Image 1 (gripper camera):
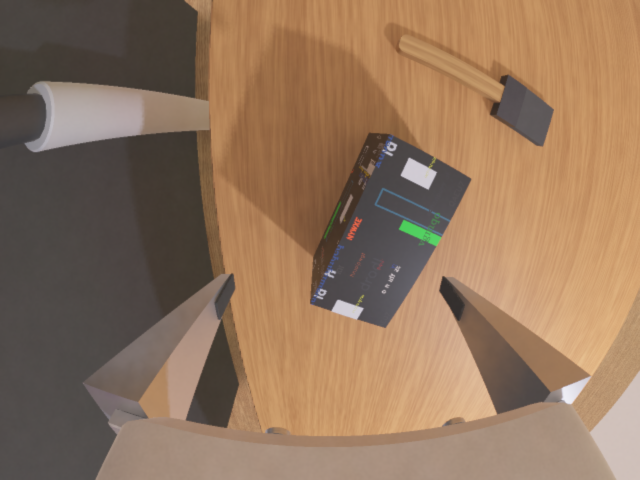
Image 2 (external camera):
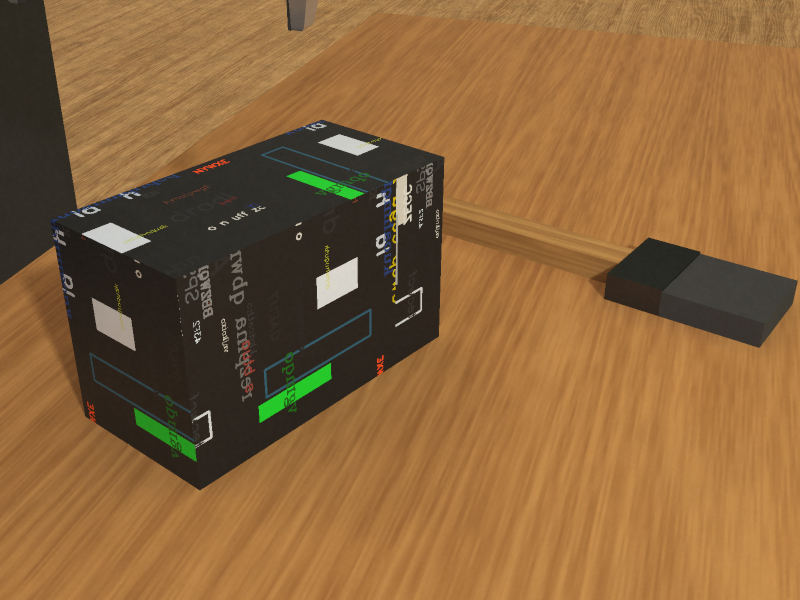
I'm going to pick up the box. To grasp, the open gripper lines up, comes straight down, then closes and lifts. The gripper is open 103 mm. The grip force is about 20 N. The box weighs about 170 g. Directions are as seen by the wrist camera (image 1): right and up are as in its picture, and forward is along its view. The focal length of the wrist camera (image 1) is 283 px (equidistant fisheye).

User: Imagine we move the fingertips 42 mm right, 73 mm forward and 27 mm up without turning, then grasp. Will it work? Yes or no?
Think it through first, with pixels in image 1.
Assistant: Open fingertips: [320, 230] and [451, 234]
Their height above the table: 60 mm
Way in: clear.
The fingers overlap it by 21 mm from their tips.
Width at the pads: 72 mm
Once gripped, the pads press on it about 20° from head-on.
Weight: about 170 g
Center of mass: [379, 225], 1 mm horizontally from the middle of where it's gripped
The pads can hold that.
Answer: Yes
